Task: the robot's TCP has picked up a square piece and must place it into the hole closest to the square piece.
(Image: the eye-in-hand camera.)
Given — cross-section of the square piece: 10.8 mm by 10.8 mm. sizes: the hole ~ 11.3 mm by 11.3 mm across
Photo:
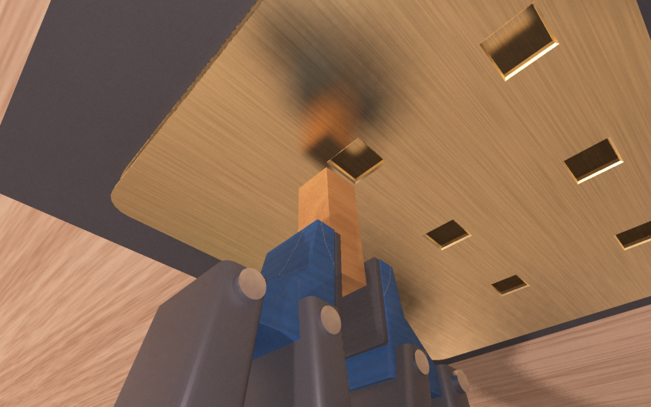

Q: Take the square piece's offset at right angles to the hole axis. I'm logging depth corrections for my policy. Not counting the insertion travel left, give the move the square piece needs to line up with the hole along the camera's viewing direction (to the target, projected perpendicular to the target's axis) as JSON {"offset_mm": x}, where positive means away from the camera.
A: {"offset_mm": -2.2}

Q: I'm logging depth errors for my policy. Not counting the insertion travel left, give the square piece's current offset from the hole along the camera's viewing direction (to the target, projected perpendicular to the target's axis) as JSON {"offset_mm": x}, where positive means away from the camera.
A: {"offset_mm": 2.2}

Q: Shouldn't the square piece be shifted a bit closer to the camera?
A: Yes

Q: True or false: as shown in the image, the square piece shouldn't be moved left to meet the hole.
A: True

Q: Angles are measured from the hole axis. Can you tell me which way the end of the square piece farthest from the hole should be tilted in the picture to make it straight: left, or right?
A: Left

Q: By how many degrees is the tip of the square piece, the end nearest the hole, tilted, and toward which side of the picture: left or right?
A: 2° to the left
